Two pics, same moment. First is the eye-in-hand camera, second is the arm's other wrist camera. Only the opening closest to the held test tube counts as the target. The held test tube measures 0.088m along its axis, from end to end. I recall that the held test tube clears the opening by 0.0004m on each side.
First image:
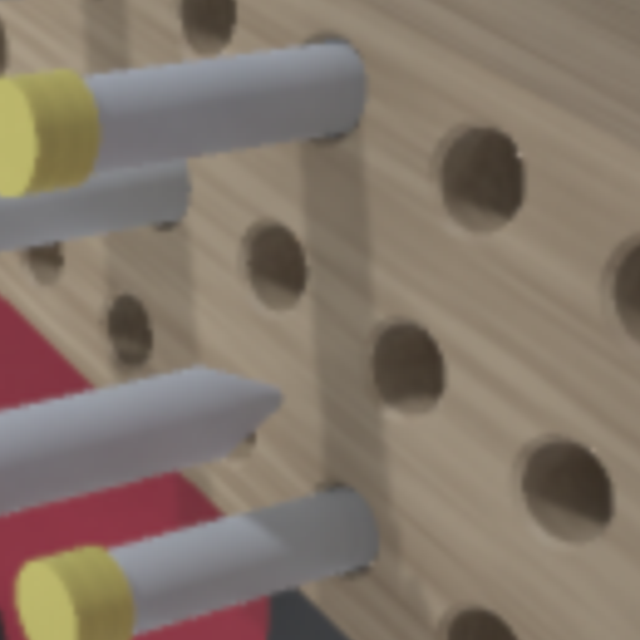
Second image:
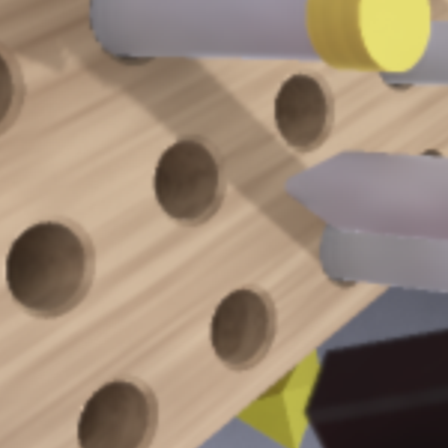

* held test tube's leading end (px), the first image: x=274, y=397
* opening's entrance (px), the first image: x=401, y=371
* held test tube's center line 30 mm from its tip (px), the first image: x=72, y=446
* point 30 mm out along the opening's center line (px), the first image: x=214, y=416
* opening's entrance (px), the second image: x=191, y=180
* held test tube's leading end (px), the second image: x=292, y=186
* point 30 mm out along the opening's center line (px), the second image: x=340, y=193
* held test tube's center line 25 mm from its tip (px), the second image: x=427, y=197
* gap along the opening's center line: 20.0 mm
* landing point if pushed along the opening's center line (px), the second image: x=195, y=178
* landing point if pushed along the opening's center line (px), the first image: x=397, y=367
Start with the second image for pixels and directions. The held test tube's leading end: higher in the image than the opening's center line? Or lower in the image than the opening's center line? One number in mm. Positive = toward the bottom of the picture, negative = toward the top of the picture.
-0.5
